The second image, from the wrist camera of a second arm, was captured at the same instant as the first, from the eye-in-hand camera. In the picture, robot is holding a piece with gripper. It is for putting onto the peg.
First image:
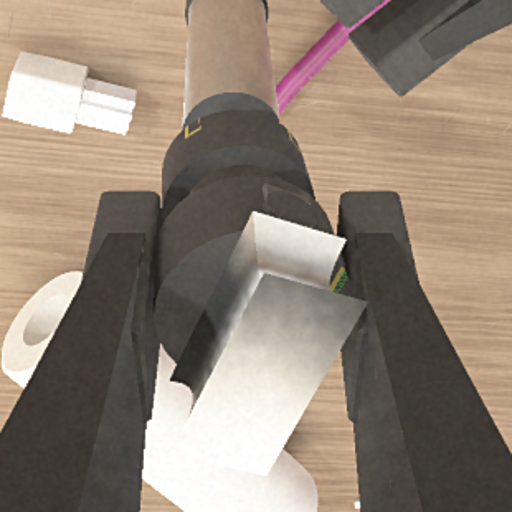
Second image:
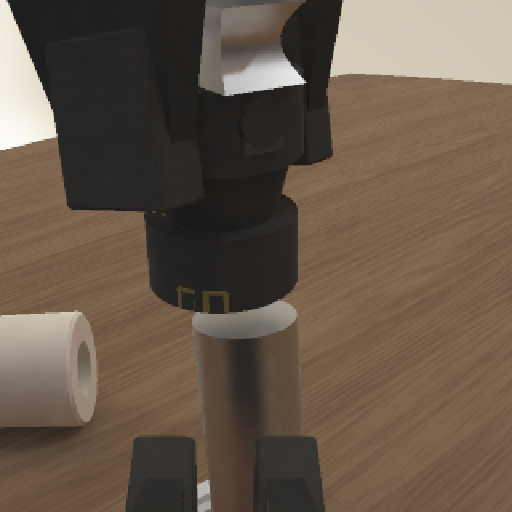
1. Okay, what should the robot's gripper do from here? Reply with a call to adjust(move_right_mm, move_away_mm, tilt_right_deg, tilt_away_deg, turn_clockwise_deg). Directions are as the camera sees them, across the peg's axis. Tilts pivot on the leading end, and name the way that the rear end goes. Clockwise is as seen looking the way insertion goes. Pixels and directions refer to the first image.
adjust(0.0, -3.7, -3, 5, 0)
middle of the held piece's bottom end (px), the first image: (233,172)
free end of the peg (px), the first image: (231,134)
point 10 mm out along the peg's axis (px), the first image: (233,168)
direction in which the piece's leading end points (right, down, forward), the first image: [-0.10, -0.40, 0.91]
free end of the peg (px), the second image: (244,316)
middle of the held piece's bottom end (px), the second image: (223,278)
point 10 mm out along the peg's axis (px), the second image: (239,260)
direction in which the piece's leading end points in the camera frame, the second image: [0.04, 0.88, 0.47]
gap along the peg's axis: 6.3 mm
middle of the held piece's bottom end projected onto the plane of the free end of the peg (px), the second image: (226,312)
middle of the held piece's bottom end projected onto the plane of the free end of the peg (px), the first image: (232,151)
